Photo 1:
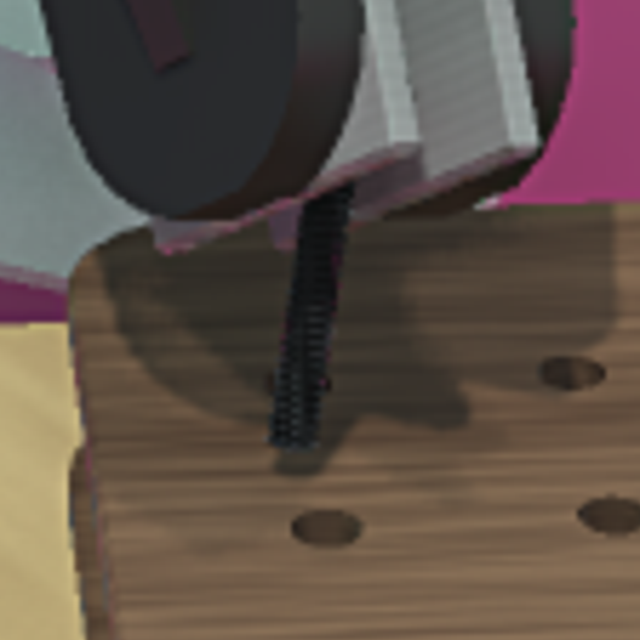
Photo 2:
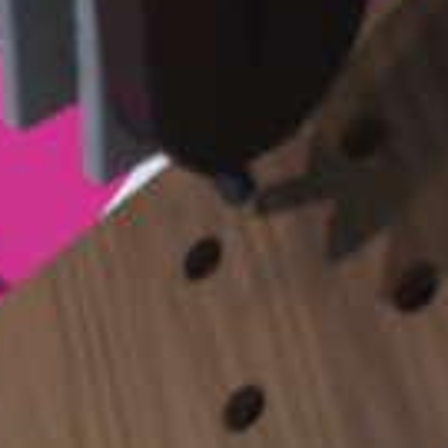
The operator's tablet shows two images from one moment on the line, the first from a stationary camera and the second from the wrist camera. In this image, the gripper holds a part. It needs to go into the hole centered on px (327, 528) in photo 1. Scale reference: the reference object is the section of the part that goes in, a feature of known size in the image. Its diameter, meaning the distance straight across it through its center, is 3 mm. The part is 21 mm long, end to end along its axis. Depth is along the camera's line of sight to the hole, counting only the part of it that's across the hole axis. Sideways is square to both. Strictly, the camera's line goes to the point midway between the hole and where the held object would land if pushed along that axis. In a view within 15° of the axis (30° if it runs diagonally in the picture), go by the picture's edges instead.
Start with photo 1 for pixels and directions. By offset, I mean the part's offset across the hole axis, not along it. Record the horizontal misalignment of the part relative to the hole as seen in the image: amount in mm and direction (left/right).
2.1 mm left
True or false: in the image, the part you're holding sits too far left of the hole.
True
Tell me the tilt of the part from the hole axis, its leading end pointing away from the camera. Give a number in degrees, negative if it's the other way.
-17.7
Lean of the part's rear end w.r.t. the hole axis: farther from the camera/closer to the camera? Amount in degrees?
17.7° farther
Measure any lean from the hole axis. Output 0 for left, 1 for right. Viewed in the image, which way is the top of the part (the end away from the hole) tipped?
1
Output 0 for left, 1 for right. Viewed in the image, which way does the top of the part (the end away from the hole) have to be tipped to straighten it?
0
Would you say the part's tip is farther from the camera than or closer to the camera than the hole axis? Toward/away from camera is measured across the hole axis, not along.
farther
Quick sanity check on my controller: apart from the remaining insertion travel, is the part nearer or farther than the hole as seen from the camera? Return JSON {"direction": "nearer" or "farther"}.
{"direction": "farther"}
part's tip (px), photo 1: (290, 446)
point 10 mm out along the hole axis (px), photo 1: (330, 370)
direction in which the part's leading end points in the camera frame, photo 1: [-0.15, 0.97, 0.19]
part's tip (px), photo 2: (238, 190)
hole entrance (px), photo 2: (203, 258)
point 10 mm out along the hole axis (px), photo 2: (122, 193)
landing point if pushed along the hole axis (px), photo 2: (253, 204)
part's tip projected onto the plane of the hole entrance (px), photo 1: (290, 476)
